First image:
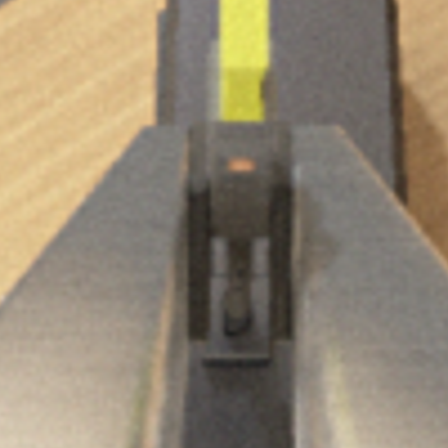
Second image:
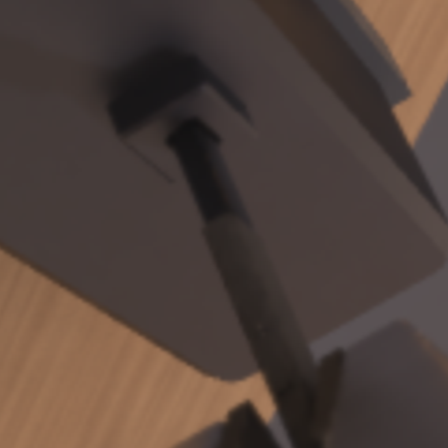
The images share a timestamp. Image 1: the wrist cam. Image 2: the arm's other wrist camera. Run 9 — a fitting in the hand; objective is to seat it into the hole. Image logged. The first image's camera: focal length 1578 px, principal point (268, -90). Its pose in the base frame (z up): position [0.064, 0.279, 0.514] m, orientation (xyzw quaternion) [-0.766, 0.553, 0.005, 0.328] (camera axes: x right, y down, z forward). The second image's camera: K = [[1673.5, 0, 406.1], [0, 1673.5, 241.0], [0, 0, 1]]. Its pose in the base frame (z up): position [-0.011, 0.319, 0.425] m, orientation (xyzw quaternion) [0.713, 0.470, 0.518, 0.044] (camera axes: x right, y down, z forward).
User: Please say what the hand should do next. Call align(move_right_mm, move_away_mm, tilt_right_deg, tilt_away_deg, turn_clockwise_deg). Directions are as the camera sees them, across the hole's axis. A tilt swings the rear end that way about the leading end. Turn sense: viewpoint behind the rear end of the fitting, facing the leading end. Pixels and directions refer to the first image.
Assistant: align(0.0, 0.0, 0, 0, 0)
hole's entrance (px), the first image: (237, 314)
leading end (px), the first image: (237, 313)
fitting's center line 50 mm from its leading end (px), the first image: (241, 136)
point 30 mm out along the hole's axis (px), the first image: (238, 219)
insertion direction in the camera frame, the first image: [-0.02, 0.53, 0.84]
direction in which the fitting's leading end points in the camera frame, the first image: [-0.02, 0.53, 0.84]
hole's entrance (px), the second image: (191, 139)
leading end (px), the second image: (192, 141)
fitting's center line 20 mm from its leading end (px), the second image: (282, 352)
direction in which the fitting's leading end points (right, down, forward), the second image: [-0.39, -0.81, 0.45]
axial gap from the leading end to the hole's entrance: 0.0 cm
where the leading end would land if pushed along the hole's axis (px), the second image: (191, 139)
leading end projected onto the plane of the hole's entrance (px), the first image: (237, 314)
